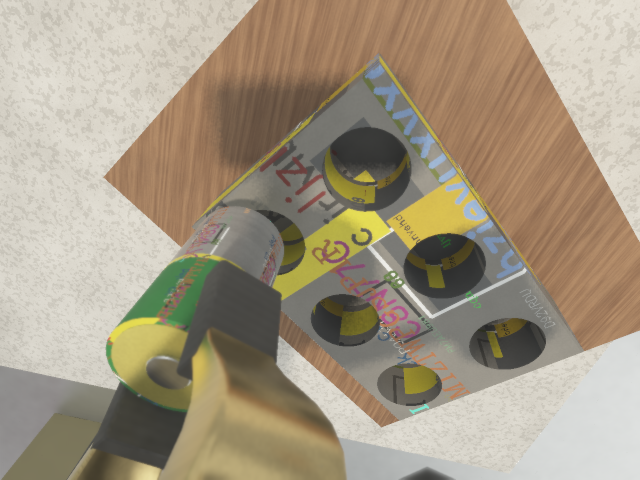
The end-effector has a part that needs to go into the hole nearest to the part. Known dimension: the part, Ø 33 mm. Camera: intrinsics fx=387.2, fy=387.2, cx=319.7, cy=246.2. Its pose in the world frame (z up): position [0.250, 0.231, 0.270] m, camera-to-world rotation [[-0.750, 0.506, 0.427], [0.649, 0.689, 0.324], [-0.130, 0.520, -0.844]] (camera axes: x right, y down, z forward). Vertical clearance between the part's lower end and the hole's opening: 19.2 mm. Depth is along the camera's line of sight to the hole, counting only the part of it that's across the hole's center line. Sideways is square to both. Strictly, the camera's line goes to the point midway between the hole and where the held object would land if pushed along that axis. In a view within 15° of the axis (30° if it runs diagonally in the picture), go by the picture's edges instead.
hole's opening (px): (267, 244)
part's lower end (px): (241, 245)
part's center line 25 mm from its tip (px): (219, 284)
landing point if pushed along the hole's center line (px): (255, 221)
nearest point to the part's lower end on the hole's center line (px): (255, 269)
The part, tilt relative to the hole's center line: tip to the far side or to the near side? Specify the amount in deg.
far side, 1°
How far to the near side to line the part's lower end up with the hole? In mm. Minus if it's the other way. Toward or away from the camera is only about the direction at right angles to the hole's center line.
-7
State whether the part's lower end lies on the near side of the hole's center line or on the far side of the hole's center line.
near side
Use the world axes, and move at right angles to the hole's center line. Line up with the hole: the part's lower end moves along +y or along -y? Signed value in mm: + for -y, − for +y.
-11
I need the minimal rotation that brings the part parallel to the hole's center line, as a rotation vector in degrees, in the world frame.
[0, 1, 0]
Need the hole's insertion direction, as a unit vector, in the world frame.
[0.00, 0.00, -1.00]
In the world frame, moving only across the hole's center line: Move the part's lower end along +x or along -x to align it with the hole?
+x
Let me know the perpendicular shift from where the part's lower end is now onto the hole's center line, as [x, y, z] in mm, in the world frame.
[3.6, 11.1, 0.0]
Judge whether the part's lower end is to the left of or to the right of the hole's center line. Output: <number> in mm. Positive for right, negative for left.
-9
